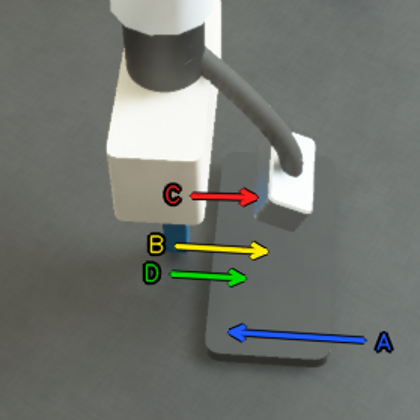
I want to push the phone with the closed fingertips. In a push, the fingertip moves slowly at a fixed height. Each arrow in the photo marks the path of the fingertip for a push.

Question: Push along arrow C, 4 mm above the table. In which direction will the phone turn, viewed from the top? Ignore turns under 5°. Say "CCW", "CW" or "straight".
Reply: CW

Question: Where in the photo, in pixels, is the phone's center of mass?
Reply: (273, 253)
